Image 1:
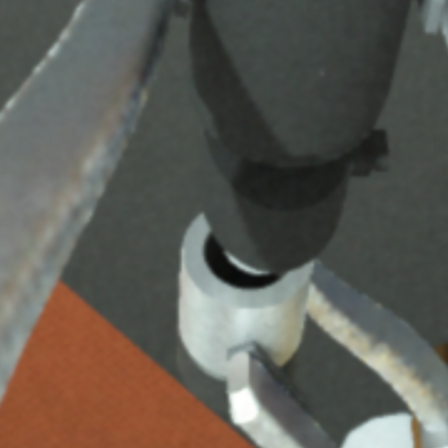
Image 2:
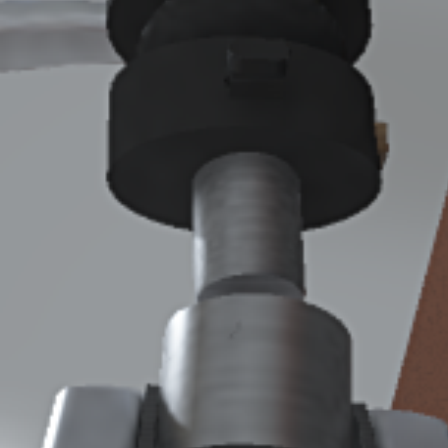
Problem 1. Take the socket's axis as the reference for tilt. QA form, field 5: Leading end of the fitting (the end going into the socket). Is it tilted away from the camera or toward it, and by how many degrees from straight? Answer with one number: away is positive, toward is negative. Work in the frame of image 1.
4°

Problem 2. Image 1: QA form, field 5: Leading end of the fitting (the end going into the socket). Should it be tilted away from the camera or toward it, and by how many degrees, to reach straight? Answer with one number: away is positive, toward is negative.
-4°

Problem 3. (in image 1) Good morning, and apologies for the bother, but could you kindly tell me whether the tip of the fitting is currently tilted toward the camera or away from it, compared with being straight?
Away

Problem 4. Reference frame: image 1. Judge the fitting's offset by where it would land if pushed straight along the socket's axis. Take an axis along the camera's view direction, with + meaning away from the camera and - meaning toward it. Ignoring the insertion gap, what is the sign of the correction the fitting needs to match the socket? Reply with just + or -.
+

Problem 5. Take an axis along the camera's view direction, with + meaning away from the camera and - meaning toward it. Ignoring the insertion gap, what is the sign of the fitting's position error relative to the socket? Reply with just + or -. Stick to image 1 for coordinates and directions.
-

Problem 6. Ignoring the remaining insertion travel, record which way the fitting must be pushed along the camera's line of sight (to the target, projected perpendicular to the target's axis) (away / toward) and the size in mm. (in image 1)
Away, 1 mm

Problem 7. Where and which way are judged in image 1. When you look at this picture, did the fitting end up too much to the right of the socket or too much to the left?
right

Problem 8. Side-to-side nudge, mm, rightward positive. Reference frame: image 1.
-2 mm
